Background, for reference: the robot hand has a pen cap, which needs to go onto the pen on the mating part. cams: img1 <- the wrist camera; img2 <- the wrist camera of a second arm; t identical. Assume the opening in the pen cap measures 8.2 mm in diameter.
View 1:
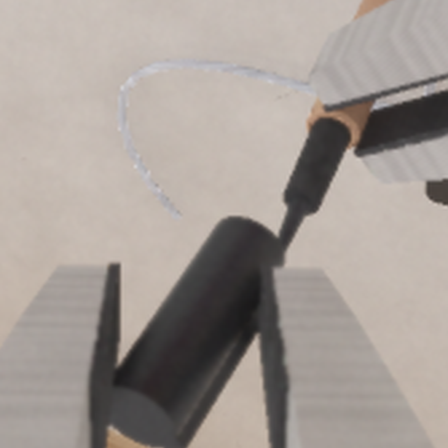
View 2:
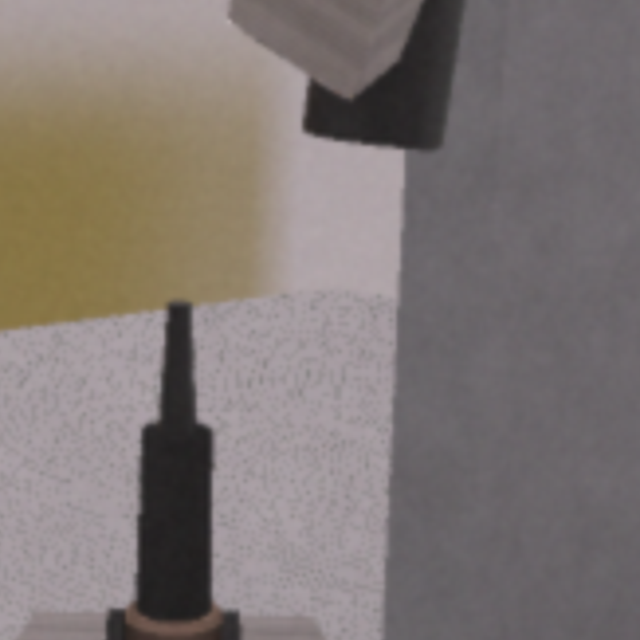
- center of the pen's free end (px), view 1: (279, 251)
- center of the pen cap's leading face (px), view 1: (250, 245)
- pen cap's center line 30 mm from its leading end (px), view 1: (145, 404)
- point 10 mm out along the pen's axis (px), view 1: (258, 298)
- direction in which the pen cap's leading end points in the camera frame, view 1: [0.44, -0.67, 0.60]
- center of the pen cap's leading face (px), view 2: (371, 140)
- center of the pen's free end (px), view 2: (179, 303)
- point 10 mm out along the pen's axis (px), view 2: (181, 182)
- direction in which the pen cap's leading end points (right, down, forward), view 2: [-0.11, 0.94, 0.32]
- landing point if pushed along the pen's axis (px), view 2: (360, 336)
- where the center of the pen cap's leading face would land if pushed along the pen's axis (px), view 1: (284, 170)
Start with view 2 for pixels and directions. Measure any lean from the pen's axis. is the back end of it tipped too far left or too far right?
right
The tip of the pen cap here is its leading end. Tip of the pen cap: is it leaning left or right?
Left.
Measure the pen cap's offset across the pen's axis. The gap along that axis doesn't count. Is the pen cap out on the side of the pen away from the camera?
No
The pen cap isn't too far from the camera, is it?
No, it isn't.
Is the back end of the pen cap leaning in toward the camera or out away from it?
away
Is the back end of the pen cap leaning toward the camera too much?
No
